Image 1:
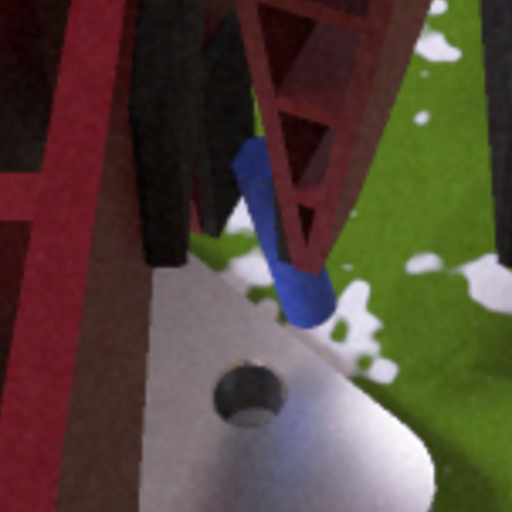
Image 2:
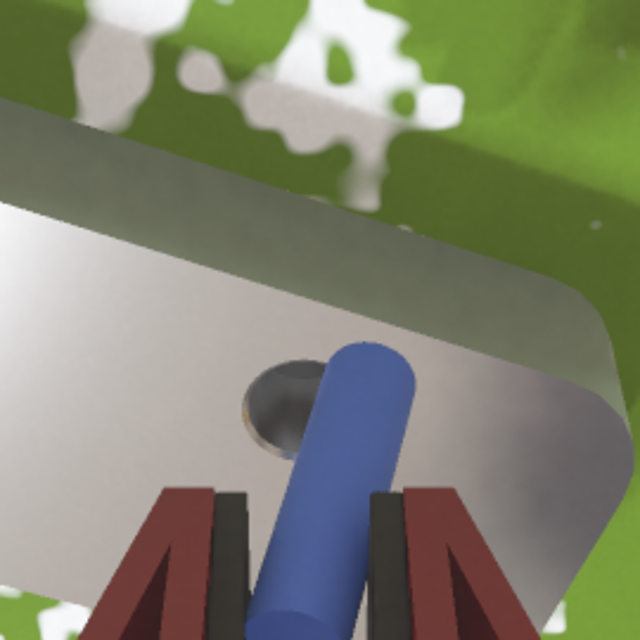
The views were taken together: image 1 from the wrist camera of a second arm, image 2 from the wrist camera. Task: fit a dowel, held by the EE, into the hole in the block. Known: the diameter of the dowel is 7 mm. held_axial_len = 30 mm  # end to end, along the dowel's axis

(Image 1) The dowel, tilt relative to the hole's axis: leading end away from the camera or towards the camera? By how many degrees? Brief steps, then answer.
If it were straight, the dowel would be seen about 34° from end-on
It's seen about 39° from end-on
Its tail end leans 39 - 34 = 5° away from the camera, so its leading end points towards the camera
=> 5° towards
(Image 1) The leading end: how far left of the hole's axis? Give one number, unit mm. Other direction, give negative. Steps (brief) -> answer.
Leading end at (310,306), hole at (248,393)
Gap along the axis ≈ 9.7 mm
Pushed straight in, it lands at (313,347)
Its miss has a component of 68.1 px right
Scale that way ≈ 7.53 px/mm
Offset = 68.1 / 7.53 = 9.0 mm
=> -9.0
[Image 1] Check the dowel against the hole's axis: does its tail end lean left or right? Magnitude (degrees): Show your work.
Leading end at (310,306)
20 mm back along its center line: (277,209)
If it were straight, that would be at (305,215)
The difference has a component of 27.7 px left
At about 8.05 px/mm, that's 27.7 / 8.05 = 3.4 mm
Its tail end leans asin(3.4 / 20) = 10° that way, so its leading end points right
=> 10° left
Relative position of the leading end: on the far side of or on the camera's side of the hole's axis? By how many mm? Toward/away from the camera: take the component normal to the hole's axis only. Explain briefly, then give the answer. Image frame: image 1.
Image 1: leading end at (310,306), hole at (248,393)
Image 2: leading end at (370,381), hole at (303,411)
Let g be the gap along the axis, d the offset away from image 1's camera, and s the offset to the right in image 1
s ≈ 9.0 mm
In image 1 it looks 10.0 mm out along the axis: 0.52 g + 0.85 d - 0.03 s = 10.0
In image 2 it looks -2.3 mm out along the axis: 0.58 g - 0.71 d - 0.39 s = -2.3
Solving: g = 9.6 mm, d = 6.2 mm
=> 6.2 mm to the far side
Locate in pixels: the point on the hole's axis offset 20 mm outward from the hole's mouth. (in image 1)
(240,308)
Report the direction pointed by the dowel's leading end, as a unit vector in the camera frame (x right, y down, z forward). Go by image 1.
[0.20, 0.74, 0.65]
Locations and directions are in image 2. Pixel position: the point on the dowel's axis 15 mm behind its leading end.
(334,505)
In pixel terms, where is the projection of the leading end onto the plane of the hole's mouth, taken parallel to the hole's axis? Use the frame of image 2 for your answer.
(367,311)
